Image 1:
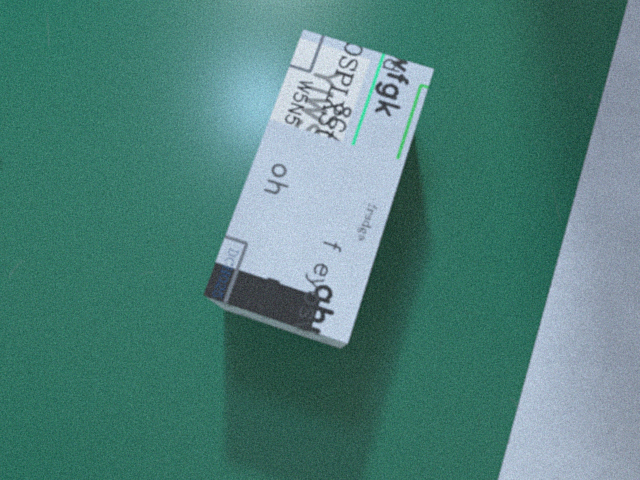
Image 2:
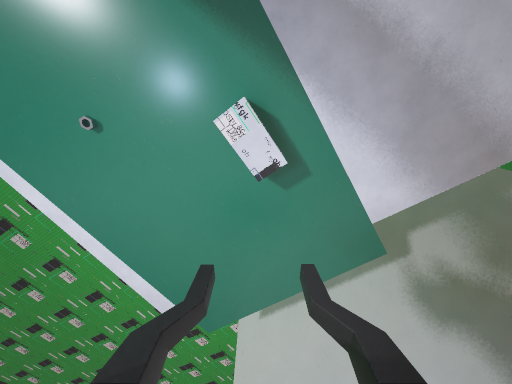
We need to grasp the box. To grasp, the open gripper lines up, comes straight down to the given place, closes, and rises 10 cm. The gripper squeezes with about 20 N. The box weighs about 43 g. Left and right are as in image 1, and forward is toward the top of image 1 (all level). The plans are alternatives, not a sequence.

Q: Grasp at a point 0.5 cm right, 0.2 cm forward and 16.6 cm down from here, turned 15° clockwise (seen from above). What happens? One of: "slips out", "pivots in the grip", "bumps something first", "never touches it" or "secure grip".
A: slips out

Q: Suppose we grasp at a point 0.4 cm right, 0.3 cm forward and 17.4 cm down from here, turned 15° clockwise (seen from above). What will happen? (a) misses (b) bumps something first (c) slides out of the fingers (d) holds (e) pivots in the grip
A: c
